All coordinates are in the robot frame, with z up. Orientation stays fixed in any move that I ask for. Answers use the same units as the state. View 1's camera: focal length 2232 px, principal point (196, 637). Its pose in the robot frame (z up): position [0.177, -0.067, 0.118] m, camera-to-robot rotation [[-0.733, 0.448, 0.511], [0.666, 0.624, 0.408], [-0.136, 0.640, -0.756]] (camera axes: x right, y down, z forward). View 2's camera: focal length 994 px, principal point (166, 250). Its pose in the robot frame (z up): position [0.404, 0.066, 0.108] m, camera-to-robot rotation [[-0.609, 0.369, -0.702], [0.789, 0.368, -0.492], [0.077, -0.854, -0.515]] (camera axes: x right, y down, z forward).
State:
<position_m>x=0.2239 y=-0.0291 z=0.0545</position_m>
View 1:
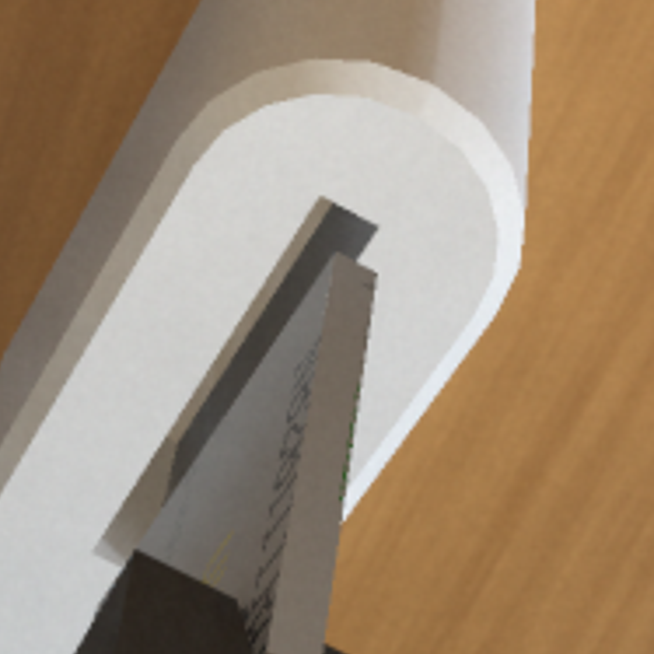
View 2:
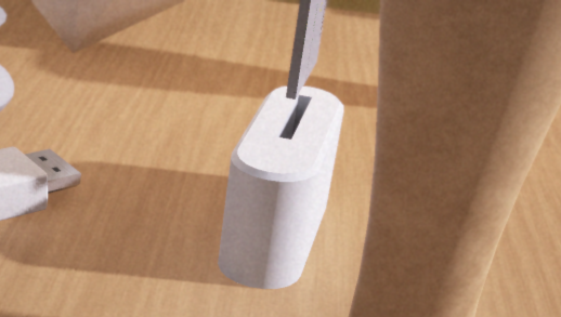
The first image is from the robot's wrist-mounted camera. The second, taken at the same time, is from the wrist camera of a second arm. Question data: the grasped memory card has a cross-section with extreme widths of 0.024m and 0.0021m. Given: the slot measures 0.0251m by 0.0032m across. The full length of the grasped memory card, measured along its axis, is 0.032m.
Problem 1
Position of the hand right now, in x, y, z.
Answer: x=0.2239 y=-0.0291 z=0.0545
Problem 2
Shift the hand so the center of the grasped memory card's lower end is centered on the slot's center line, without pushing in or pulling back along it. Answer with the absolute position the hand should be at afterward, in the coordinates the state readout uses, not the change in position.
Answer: x=0.2262 y=-0.0281 z=0.0545
